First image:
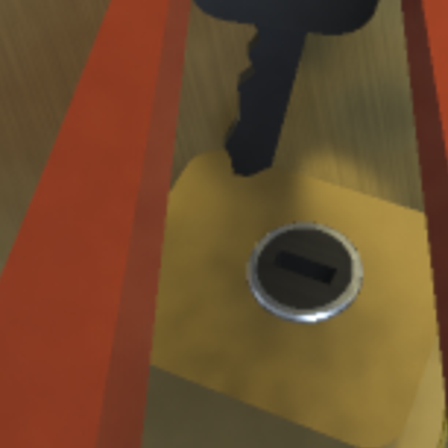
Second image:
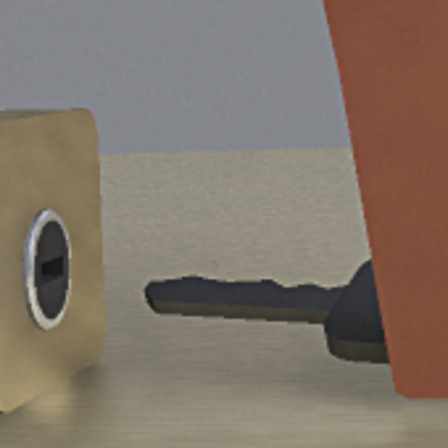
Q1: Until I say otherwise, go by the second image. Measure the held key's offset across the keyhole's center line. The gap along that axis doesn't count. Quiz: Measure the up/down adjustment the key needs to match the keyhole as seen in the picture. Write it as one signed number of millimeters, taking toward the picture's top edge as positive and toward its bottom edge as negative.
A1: +3.2 mm
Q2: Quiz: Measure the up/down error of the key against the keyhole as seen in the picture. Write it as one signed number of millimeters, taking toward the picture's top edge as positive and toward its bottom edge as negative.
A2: -3.2 mm
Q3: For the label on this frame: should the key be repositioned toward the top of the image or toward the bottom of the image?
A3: Top
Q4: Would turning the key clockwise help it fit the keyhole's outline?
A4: Yes.
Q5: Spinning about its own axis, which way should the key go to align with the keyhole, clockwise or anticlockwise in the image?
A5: It should go clockwise.
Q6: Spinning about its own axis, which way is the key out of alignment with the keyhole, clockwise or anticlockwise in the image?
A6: It's out anticlockwise.
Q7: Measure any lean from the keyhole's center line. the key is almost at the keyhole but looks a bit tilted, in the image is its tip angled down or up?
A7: its tip is angled up.
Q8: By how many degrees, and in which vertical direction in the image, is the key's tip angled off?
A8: 3° up
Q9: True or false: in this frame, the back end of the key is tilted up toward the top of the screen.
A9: False
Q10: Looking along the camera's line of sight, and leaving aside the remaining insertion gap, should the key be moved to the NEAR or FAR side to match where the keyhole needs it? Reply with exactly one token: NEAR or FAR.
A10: NEAR
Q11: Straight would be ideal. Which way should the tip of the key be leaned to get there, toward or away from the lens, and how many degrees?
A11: Toward the lens, 11°
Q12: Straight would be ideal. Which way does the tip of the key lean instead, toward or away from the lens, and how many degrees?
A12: Away from the lens, 11°
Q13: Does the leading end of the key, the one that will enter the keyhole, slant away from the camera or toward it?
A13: away
